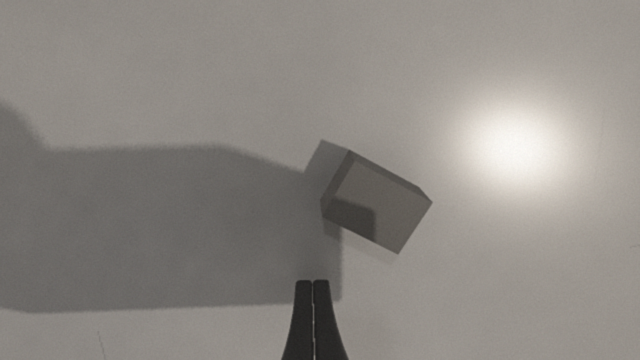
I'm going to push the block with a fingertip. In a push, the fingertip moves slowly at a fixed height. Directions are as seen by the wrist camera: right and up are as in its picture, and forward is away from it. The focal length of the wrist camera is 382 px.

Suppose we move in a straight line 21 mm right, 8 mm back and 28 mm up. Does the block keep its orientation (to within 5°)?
No.

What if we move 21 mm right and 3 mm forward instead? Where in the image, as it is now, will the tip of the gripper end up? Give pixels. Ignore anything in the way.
(367, 289)

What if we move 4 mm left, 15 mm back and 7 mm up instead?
(299, 283)

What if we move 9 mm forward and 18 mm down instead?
(313, 330)

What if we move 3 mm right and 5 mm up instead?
(319, 277)
